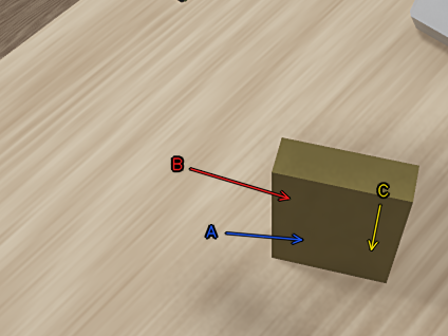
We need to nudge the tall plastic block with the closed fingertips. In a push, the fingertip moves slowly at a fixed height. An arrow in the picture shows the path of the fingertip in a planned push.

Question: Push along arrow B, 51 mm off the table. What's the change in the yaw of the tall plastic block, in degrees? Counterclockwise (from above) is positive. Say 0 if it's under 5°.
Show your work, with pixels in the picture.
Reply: The push goes from (190, 168) to (288, 198).
In the picture, it goes mostly right.
The center of mass is at (338, 216).
The push's line passes through the center of mass.
Pushing right, through the center of mass, slides it with almost no turn.
Answer: 0
